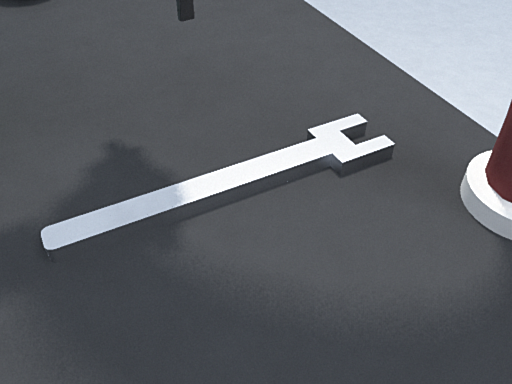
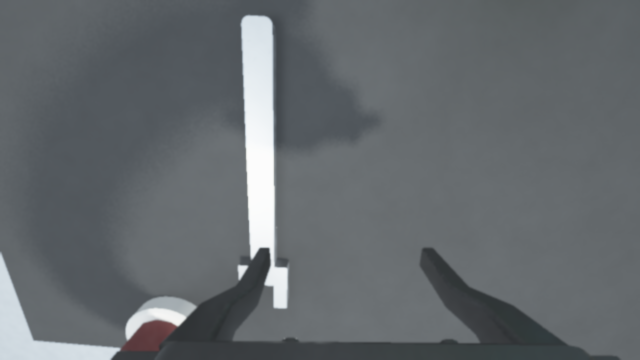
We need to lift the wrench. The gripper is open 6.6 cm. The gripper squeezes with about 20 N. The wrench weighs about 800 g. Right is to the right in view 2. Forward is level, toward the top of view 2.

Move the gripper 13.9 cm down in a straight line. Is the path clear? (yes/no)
no
